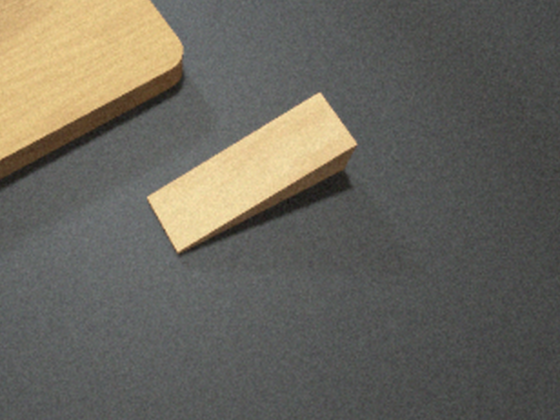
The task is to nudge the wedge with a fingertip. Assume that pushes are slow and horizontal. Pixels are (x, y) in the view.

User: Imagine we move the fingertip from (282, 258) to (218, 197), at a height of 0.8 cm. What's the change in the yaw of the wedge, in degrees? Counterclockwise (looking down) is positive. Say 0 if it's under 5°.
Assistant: -28
